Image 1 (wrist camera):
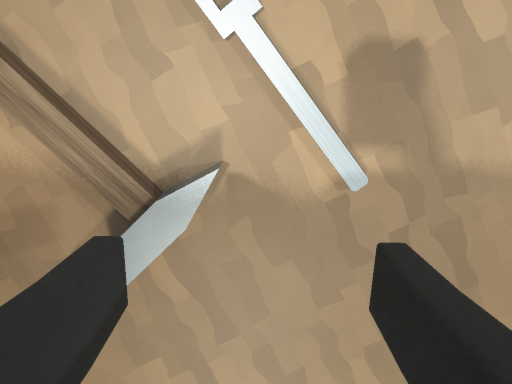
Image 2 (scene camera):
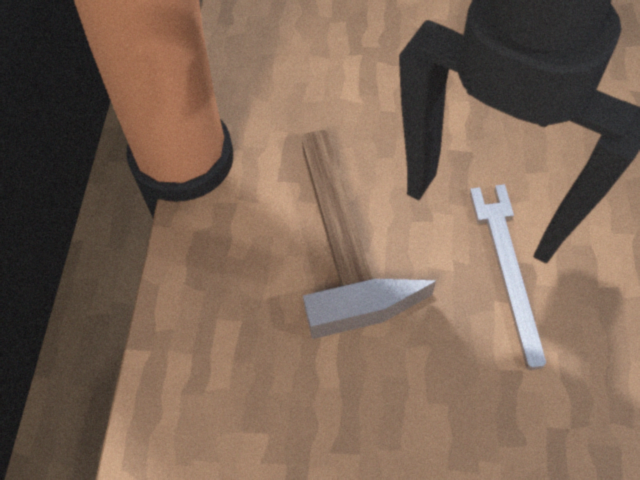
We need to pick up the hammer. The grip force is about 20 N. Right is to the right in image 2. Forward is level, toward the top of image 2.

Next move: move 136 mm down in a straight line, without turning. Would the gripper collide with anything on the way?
Yes
